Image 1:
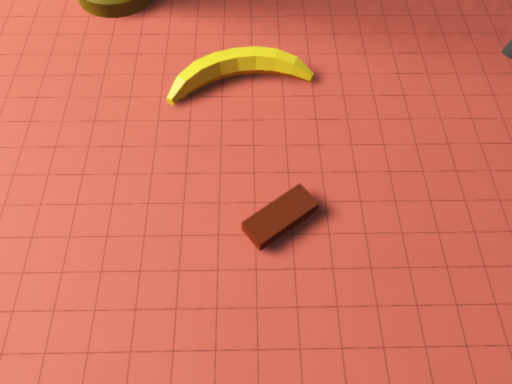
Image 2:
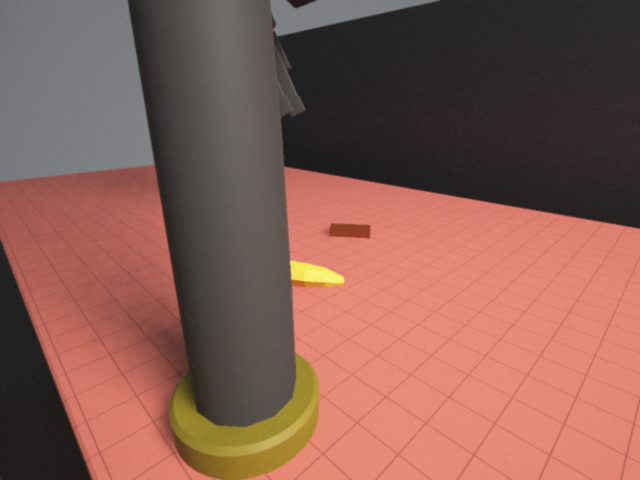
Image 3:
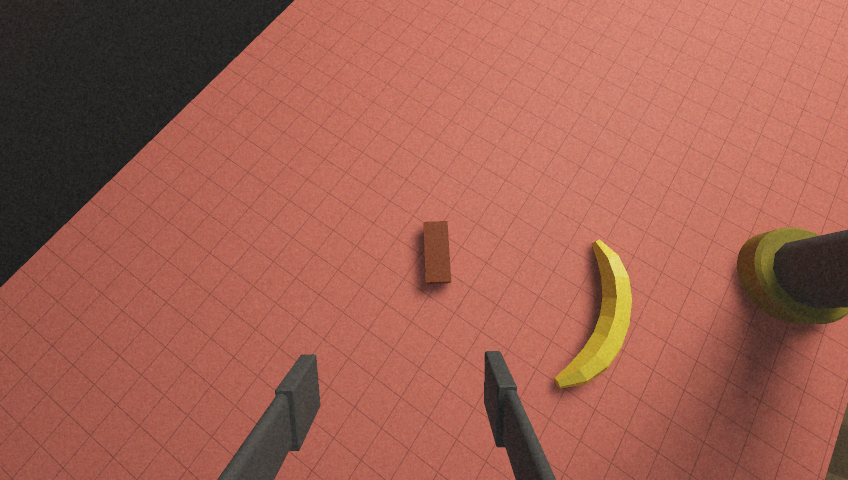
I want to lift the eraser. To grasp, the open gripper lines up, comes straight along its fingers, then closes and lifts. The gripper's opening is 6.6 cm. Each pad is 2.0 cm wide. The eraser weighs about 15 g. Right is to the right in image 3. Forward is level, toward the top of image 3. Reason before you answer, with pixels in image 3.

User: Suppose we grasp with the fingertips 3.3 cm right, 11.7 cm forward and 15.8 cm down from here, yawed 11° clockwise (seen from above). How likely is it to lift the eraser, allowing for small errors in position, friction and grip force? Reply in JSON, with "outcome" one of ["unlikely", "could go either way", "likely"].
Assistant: Open fingertips: (416, 218) and (482, 228)
Their height above the table: 1.3 cm
Way in: clear.
The fingers overlap it by 0.5 cm from their tips.
Width at the pads: 2.4 cm
Once gripped, the pads press on it head-on.
Weight: about 15 g
Center of mass: (436, 252)
The pads can hold that.
Answer: {"outcome": "likely"}
